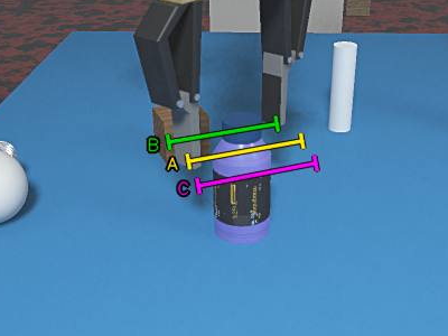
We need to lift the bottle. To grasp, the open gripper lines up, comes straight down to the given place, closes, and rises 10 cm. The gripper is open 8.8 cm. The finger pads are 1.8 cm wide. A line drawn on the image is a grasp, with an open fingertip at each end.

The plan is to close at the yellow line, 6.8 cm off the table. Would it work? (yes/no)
yes
